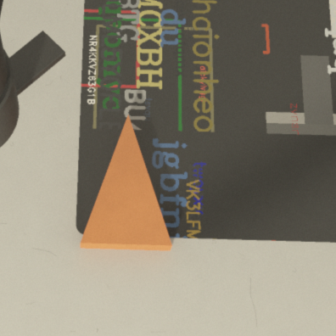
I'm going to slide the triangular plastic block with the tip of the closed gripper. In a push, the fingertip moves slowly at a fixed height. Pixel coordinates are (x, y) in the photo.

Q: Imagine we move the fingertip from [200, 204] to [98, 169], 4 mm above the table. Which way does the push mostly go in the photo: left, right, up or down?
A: left

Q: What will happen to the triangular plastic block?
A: It slides, and turns counterclockwise by about 35° (seen from above).
